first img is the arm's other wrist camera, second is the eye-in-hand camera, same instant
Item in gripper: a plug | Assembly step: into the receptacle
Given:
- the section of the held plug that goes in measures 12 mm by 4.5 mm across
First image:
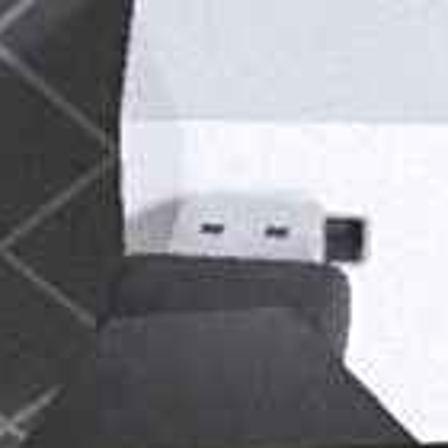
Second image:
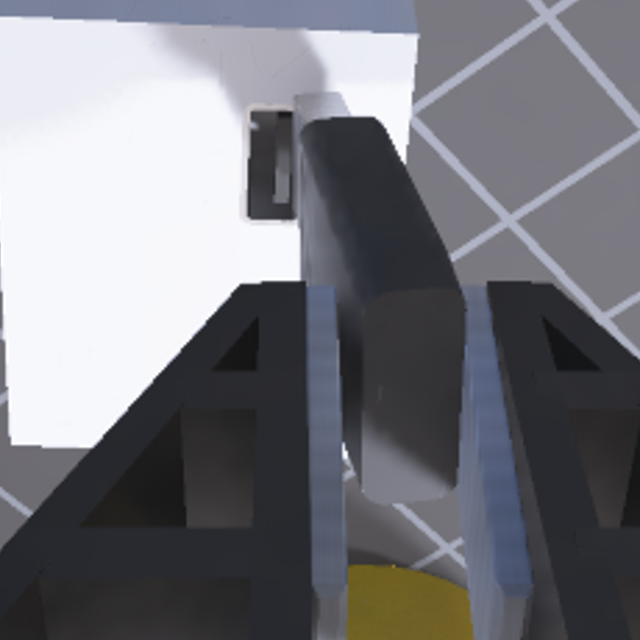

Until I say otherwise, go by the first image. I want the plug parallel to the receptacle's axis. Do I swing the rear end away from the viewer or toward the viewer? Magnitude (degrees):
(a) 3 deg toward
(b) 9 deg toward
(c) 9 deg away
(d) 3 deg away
c
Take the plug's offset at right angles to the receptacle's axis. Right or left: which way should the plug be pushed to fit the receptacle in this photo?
It should be pushed to the right.
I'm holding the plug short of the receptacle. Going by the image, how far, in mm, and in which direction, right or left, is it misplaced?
3.3 mm, left
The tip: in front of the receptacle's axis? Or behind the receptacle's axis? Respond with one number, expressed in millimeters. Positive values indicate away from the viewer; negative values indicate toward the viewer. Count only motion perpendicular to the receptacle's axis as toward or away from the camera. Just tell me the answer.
-4.0
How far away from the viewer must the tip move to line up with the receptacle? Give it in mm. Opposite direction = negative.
4.0
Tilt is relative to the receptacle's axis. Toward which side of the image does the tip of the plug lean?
Right
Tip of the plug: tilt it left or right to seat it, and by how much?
Left by 7°
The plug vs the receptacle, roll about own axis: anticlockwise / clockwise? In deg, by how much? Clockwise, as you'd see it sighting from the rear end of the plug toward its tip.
3 deg anticlockwise
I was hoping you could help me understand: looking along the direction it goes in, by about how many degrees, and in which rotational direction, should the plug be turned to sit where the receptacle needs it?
3° clockwise
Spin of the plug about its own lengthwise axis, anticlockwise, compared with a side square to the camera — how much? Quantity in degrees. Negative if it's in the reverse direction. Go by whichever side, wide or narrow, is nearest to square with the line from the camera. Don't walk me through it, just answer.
15
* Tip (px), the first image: (254, 220)
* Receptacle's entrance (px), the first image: (292, 239)
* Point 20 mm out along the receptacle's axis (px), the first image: (298, 399)
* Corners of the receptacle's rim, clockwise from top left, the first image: (221, 215), (365, 218), (362, 262), (221, 259)
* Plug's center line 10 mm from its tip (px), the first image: (237, 281)
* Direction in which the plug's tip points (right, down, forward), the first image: [0.22, -0.43, 0.87]
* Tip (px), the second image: (317, 151)
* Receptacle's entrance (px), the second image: (274, 166)
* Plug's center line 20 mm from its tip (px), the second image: (359, 259)
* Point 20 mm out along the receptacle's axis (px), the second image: (271, 300)
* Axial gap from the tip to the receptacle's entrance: 2.5 mm
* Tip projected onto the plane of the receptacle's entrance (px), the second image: (316, 137)
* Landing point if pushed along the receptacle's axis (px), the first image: (254, 203)
